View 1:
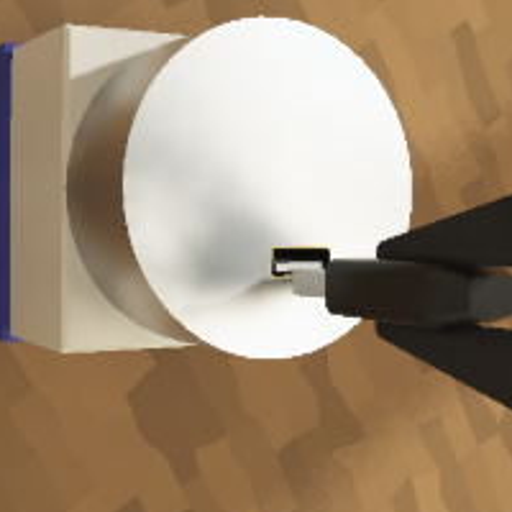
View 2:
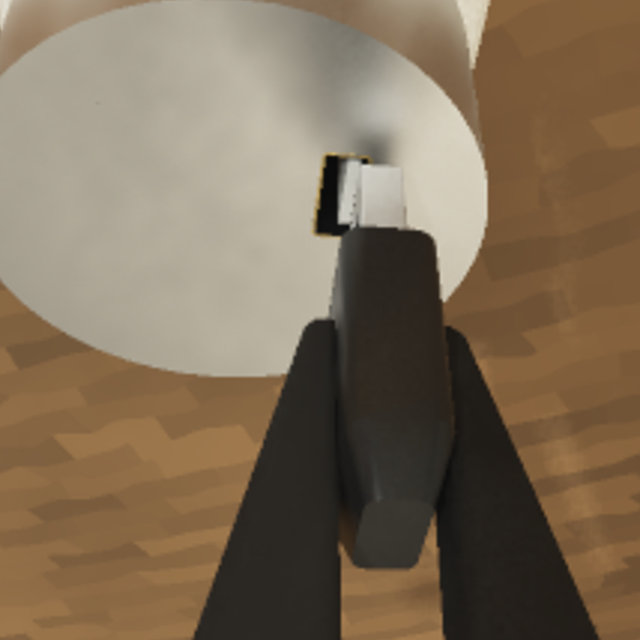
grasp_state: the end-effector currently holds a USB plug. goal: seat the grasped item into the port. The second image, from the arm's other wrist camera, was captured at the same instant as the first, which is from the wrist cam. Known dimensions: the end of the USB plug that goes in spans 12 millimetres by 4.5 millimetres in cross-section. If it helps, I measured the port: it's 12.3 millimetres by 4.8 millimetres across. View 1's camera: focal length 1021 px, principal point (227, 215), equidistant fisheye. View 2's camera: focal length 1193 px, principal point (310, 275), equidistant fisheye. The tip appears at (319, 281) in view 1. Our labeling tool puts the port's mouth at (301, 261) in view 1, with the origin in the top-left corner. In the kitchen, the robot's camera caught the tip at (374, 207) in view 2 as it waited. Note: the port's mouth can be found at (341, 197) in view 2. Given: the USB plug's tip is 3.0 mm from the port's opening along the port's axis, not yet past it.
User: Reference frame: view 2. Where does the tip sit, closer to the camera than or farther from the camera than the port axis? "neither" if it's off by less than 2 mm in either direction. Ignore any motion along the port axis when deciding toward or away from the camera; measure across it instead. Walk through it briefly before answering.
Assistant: View 2: tip at (374, 207), port at (341, 197)
View 1: tip at (319, 281), port at (301, 261)
Let g be the gap along the axis, d the offset away from view 2's camera, and s the offset to the right in view 2
s ≈ 3.6 mm
In view 2 it looks 1.1 mm out along the axis: 0.7 g + 0.71 d - 0.01 s = 1.1
In view 1 it looks 3.4 mm out along the axis: 0.56 g - 0.81 d + 0.18 s = 3.4
Solving: g = 3.0 mm, d = -1.3 mm
Answer: neither
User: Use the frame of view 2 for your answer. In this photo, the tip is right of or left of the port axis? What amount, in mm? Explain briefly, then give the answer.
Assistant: Tip at (374, 207), port at (341, 197)
Gap along the axis ≈ 3.0 mm
Pushed straight in, it lands at (373, 187)
Its miss has a component of 32.4 px right
Scale that way ≈ 9.12 px/mm
Offset = 32.4 / 9.12 = 3.6 mm
Answer: 3.6 mm right
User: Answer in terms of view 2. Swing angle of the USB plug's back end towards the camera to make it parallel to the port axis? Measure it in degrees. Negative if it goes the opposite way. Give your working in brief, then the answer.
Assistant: If it were straight, the USB plug would be seen about 45° from end-on
It's seen about 42° from end-on
Its back end leans 45 - 42 = 3° closer to the camera, so its tip points farther from the camera
Answer: -3
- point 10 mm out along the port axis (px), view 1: (334, 263)
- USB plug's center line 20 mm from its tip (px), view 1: (396, 288)
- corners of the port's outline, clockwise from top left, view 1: (271, 248), (329, 247), (329, 274), (271, 276)
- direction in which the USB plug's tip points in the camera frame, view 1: [-0.55, -0.01, 0.84]
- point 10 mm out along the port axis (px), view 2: (341, 264)
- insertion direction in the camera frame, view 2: [0.01, -0.75, 0.67]
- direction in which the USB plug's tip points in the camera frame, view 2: [0.00, -0.71, 0.70]
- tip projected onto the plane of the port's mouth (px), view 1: (309, 280)
